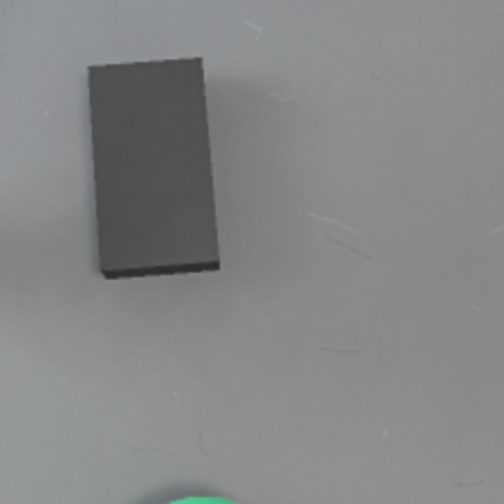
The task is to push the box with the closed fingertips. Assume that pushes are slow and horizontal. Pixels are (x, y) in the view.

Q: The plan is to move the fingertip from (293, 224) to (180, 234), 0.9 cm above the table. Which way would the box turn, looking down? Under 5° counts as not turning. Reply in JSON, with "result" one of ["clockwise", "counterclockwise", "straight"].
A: {"result": "clockwise"}
